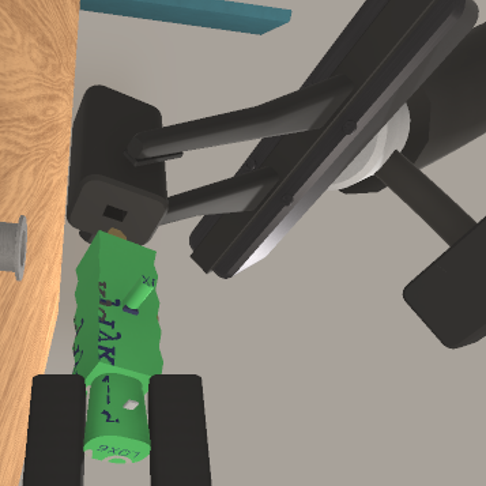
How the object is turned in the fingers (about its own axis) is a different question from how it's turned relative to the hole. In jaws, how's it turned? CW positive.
+26.2°

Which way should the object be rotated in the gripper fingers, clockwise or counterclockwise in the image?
Counterclockwise

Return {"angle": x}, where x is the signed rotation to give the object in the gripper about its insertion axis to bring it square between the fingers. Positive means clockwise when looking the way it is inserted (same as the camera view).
{"angle": -26.2}
